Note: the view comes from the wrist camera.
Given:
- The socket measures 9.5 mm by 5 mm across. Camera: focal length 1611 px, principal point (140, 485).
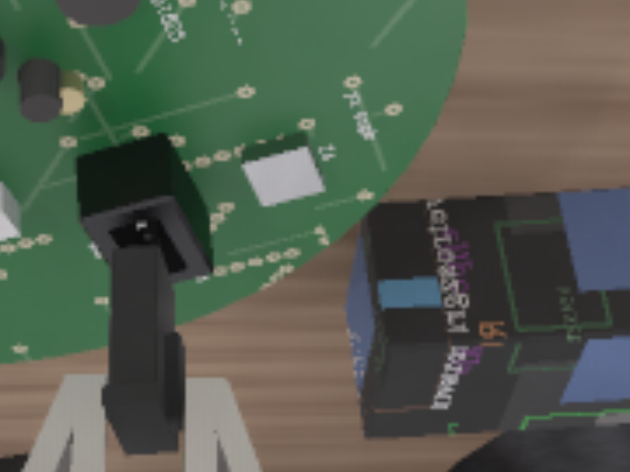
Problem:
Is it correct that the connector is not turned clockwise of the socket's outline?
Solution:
No

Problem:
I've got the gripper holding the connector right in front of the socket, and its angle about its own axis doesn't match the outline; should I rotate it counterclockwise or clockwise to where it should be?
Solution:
Rotate it 9° counterclockwise.

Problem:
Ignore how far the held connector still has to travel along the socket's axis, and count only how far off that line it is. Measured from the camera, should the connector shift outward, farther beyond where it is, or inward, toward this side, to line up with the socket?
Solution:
Outward

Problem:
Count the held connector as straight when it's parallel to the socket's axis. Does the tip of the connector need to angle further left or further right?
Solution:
Further left

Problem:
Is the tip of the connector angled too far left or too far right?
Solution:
Too far right

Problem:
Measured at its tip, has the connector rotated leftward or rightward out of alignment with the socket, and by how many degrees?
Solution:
Rightward, 5°

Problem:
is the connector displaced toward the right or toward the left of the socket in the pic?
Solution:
toward the left

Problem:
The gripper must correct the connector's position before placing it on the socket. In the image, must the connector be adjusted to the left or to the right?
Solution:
To the right

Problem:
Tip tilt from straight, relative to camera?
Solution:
3° toward the camera.

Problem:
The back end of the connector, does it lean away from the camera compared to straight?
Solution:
Yes

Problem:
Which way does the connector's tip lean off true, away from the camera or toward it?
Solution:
Toward

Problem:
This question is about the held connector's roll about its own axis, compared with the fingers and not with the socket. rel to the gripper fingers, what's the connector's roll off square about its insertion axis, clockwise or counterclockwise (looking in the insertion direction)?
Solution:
counterclockwise

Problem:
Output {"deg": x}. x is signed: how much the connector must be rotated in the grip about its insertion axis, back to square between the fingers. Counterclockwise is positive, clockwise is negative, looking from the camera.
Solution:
{"deg": -11}
